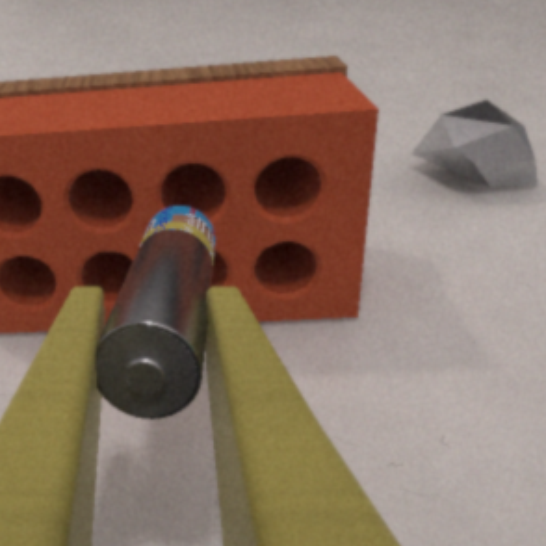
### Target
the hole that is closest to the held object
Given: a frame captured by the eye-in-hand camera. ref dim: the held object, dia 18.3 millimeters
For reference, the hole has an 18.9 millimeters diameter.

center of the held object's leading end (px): x=180, y=238
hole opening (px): x=193, y=195
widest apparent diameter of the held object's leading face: 70 px
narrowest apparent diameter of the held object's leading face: 65 px
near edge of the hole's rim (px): x=192, y=165
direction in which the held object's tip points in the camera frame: [0.14, -0.33, 0.93]
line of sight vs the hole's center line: 24.9 degrees
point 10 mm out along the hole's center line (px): x=194, y=210
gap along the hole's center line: 19.9 mm
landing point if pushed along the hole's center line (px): x=179, y=205
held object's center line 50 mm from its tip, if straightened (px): x=183, y=365
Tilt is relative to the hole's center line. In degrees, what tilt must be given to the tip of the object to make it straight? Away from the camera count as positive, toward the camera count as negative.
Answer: -9.5°
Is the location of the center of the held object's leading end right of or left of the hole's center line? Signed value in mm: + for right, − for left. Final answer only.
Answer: -4.0
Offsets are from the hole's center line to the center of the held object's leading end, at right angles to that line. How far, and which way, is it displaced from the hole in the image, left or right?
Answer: 4.0 mm left
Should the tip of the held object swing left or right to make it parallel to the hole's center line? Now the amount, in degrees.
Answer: left, 5.2 degrees
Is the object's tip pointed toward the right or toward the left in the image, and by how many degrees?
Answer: Toward the right, 5.2°
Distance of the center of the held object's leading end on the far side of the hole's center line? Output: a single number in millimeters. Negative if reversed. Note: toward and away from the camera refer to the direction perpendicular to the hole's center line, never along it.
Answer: 3.1
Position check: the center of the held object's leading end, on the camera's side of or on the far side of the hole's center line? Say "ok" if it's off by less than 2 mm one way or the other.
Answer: far side
